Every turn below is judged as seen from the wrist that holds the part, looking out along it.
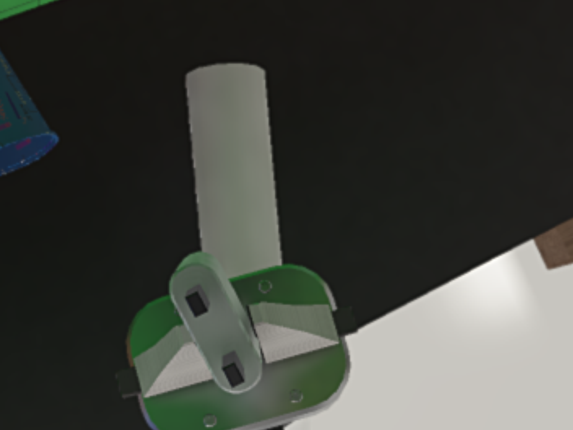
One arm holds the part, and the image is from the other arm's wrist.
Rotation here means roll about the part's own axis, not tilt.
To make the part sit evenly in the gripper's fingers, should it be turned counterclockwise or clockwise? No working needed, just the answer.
Counterclockwise
